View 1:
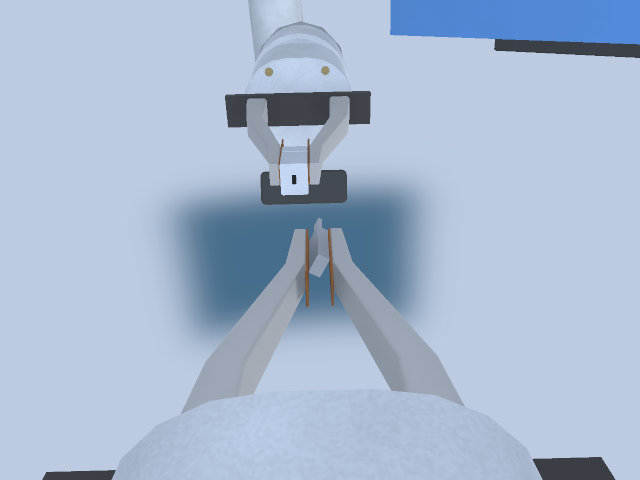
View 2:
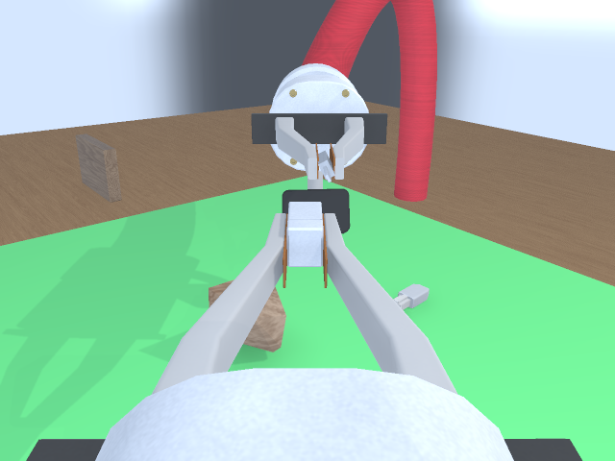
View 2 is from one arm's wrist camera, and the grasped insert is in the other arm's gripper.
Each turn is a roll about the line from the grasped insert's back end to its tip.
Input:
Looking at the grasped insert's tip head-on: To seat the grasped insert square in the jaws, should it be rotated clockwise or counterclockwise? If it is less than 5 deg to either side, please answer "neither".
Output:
Clockwise
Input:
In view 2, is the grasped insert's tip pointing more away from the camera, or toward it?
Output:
Toward
